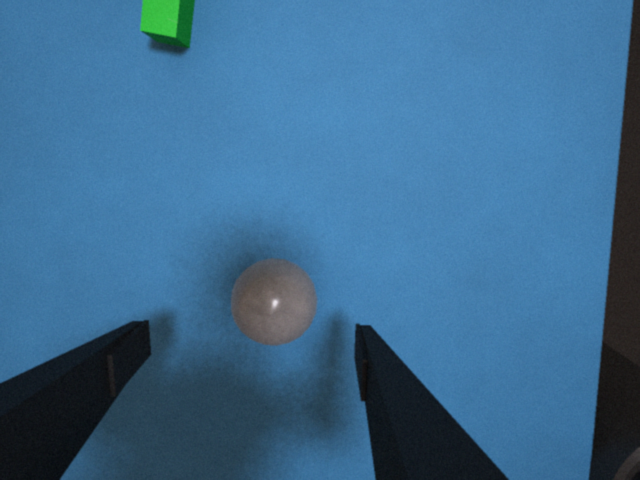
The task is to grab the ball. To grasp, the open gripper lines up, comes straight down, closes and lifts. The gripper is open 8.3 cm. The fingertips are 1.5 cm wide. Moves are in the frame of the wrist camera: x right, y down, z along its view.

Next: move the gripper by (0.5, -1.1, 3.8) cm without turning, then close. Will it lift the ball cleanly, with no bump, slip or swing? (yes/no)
yes
